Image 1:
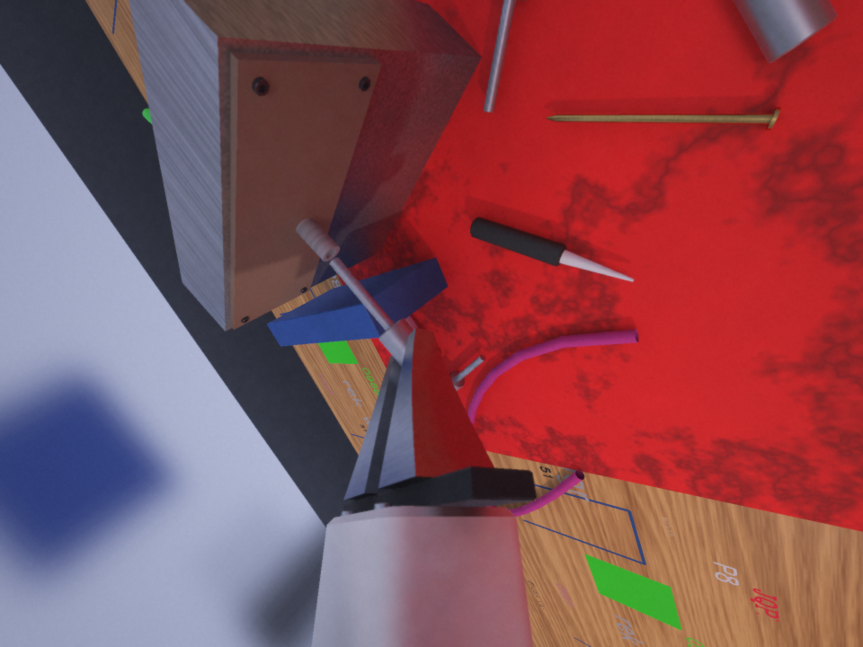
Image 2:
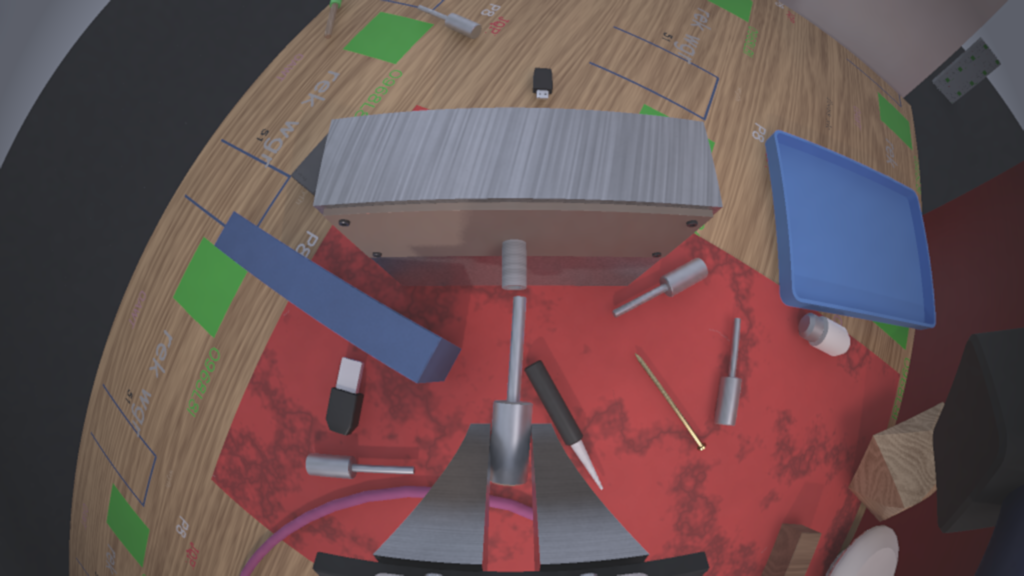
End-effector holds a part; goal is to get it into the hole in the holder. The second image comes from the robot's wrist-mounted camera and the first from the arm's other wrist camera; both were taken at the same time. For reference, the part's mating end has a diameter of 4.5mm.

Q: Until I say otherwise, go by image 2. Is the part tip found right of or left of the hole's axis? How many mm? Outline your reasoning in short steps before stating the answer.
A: Leading end at (520, 297), hole at (514, 287)
Gap along the axis ≈ 4.1 mm
Pushed straight in, it lands at (519, 285)
Its miss has a component of 5.6 px right
Scale that way ≈ 2.84 px/mm
Offset = 5.6 / 2.84 = 2.0 mm
Final answer: 2.0 mm right
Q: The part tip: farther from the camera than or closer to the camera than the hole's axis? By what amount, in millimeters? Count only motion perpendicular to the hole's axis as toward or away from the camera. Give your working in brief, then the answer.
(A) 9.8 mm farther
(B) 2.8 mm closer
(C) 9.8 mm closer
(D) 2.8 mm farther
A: Image 2: leading end at (520, 297), hole at (514, 287)
Image 1: leading end at (333, 260), hole at (331, 254)
Let g be the gap along the axis, d the offset away from image 2's camera, and s the offset to the right in image 2
s ≈ 2.0 mm
In image 2 it looks 3.4 mm out along the axis: 0.98 g + 0.22 d = 3.4
In image 1 it looks -1.1 mm across the axis (right is positive): 0.81 d + 0.58 s = -1.1
Solving: g = 4.1 mm, d = -2.8 mm
Final answer: B
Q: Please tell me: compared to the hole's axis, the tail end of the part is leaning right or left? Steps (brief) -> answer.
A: Leading end at (520, 297)
50 mm back along its center line: (510, 442)
If it were straight, that would be at (520, 442)
The difference has a component of 9.8 px left
At about 2.97 px/mm, that's 9.8 / 2.97 = 3.3 mm
Its tail end leans asin(3.3 / 50) = 4° that way, so its leading end points right
Final answer: Left
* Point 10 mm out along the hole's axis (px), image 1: (347, 271)
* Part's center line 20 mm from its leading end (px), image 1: (365, 298)
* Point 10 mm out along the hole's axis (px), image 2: (514, 315)
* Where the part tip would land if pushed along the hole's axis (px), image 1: (327, 253)
